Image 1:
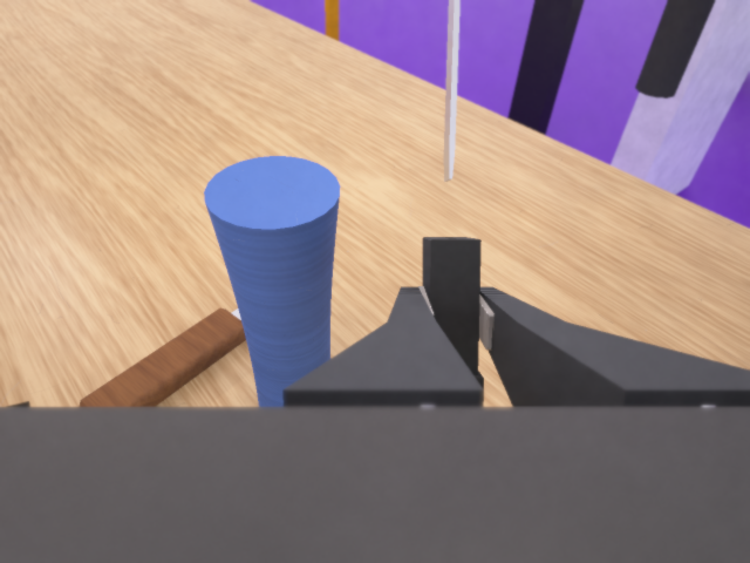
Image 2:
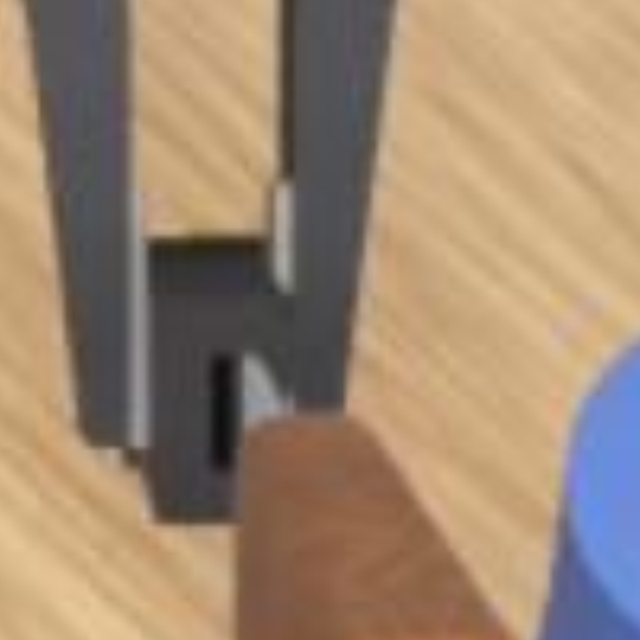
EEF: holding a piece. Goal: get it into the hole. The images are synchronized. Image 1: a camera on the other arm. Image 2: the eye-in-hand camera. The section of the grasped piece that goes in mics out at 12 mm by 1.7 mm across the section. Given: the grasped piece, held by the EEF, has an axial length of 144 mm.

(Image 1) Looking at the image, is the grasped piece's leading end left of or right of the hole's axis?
Left
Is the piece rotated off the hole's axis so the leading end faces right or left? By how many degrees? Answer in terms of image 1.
Left, 1 degree
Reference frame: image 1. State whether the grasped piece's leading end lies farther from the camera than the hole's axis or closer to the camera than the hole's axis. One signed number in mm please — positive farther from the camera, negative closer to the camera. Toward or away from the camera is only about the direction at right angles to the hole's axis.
-3
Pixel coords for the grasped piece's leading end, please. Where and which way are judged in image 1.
(448, 180)
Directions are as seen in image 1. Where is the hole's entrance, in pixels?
(449, 237)
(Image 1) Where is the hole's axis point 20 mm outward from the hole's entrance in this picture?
(450, 172)
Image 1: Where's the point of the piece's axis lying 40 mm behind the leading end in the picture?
(452, 42)
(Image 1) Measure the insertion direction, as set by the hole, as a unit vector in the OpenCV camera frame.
[0.00, 0.99, 0.11]
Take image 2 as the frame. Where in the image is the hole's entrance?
(222, 412)
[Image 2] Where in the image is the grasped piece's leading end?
(248, 411)
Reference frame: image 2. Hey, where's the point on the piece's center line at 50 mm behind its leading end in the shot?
(289, 506)
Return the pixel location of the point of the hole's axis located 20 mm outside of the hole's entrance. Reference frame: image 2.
(238, 443)
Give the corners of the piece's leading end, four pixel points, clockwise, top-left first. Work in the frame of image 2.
(244, 355), (252, 355), (251, 467), (243, 467)
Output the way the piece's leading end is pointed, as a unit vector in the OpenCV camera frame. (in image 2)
[0.04, -0.26, 0.96]
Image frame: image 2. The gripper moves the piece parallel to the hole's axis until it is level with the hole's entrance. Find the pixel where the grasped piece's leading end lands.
(233, 386)
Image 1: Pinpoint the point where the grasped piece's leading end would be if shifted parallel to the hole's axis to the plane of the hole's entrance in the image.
(447, 238)
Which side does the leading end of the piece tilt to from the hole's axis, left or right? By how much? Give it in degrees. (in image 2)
Right, 1 degree
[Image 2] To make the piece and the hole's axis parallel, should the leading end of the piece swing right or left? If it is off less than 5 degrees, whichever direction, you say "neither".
neither
